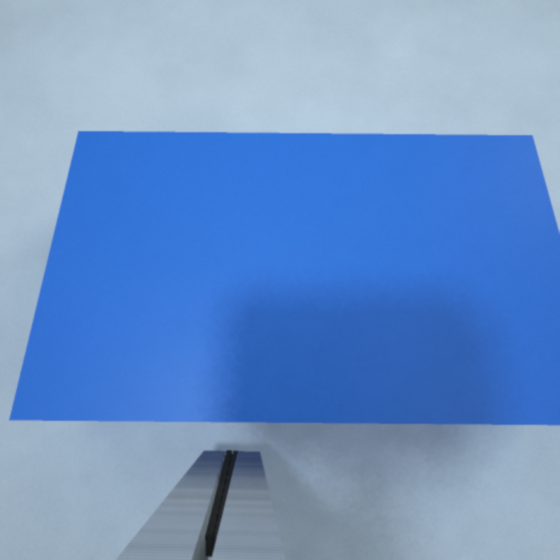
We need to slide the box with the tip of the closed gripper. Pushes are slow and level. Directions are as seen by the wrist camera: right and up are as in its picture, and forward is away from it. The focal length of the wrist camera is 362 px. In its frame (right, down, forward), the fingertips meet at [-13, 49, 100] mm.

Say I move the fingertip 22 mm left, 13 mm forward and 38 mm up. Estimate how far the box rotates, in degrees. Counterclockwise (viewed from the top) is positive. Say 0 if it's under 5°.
-22

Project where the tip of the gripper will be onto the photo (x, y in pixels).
[168, 317]

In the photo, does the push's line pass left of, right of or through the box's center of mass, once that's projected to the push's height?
Left of it
